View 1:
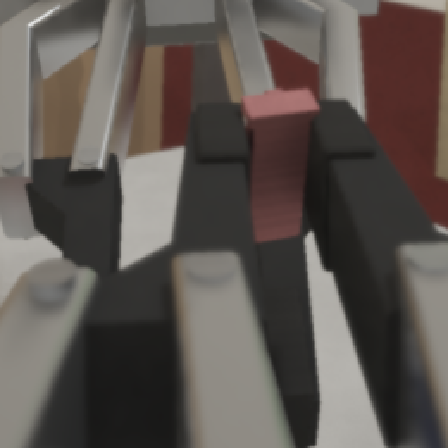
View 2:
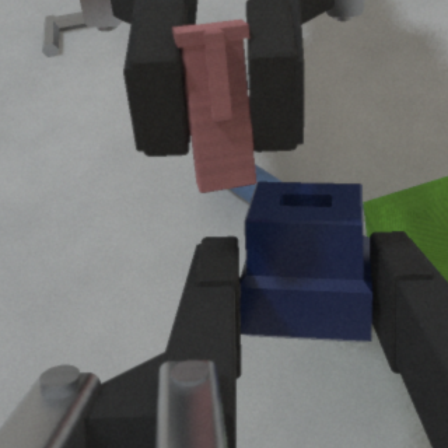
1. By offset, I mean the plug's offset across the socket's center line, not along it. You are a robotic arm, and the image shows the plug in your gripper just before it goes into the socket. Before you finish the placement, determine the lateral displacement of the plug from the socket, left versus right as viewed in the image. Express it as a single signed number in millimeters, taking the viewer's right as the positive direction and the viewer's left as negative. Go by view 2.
-13.4 mm

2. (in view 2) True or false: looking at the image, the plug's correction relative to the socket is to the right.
True

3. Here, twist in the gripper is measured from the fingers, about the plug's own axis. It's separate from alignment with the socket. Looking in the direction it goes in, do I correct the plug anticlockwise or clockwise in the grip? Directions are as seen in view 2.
clockwise

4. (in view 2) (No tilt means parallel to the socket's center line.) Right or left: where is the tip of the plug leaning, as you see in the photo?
right

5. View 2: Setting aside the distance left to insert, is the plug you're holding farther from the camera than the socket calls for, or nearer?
Nearer

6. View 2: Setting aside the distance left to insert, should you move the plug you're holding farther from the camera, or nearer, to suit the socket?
Farther

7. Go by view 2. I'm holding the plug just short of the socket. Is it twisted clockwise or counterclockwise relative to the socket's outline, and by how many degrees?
Counterclockwise, 20.7 degrees.

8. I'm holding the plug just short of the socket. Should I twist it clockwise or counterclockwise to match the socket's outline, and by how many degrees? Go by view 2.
Clockwise, 20.7 degrees.
